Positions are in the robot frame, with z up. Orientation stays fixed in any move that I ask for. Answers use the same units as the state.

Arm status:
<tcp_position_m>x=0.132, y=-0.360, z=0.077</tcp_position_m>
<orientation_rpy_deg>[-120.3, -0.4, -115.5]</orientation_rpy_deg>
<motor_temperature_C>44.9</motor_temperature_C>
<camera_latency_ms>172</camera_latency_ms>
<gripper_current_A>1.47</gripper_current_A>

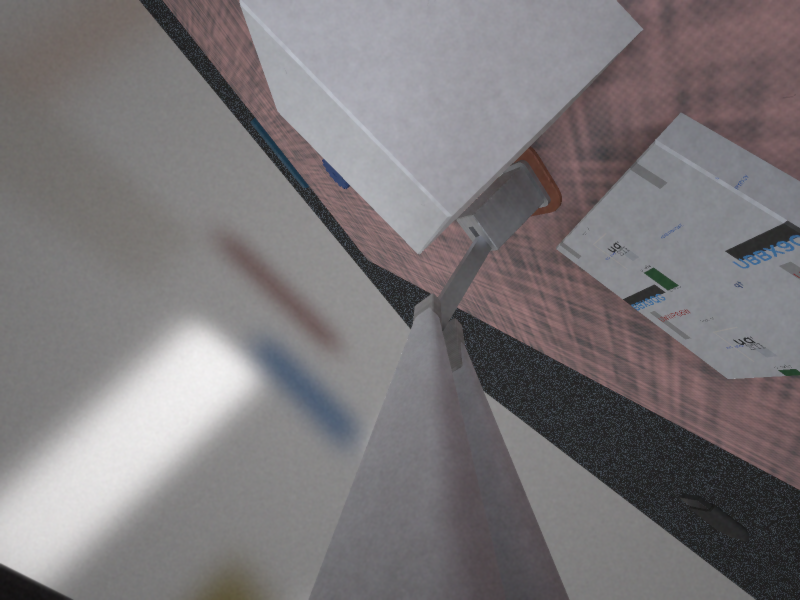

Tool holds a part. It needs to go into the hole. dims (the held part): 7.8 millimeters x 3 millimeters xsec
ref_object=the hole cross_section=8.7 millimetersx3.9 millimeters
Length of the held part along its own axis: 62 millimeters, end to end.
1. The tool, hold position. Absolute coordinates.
x=0.132, y=-0.360, z=0.077
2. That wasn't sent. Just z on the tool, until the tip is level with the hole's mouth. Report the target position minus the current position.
x=0.000, y=0.000, z=-0.001
